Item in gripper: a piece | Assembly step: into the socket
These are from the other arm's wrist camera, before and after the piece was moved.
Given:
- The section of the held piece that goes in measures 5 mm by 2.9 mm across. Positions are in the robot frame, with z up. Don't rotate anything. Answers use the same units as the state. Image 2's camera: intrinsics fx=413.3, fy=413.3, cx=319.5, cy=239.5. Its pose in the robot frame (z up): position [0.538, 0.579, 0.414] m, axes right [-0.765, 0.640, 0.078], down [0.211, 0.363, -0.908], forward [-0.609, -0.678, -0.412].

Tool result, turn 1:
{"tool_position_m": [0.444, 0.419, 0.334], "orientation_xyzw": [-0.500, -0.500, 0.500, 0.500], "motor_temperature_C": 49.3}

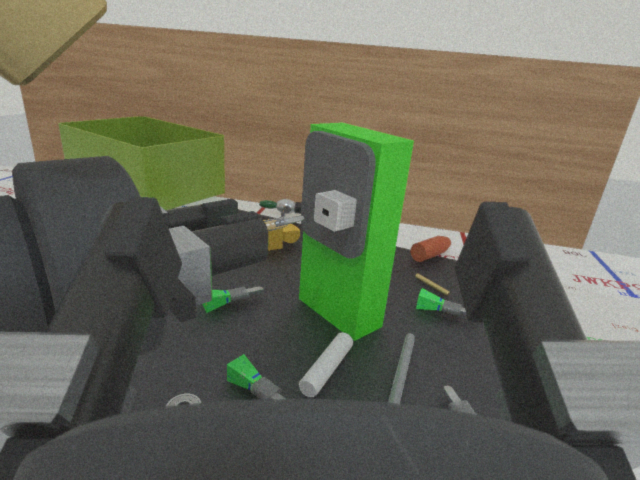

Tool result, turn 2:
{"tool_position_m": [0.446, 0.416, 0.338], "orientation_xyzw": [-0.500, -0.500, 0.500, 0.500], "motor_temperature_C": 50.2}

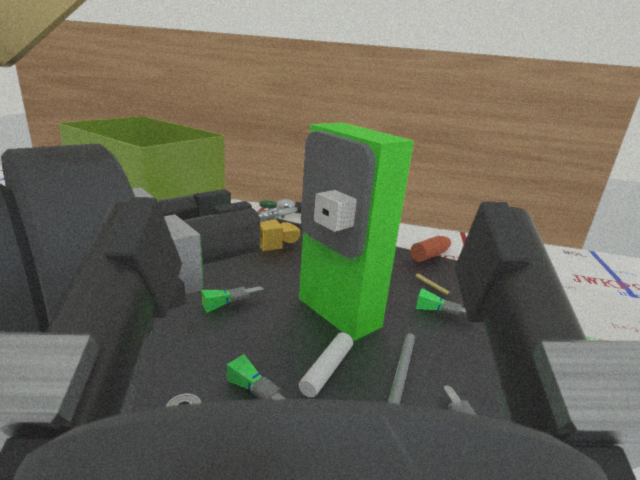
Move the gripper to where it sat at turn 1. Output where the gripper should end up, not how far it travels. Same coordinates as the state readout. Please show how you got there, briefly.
Now at [0.446, 0.416, 0.338]
Move by [-0.002, 0.003, -0.004]
x: 0.446 - 0.002 = 0.444
y: 0.416 + 0.003 = 0.419
z: 0.338 - 0.004 = 0.334
So: [0.444, 0.419, 0.334]
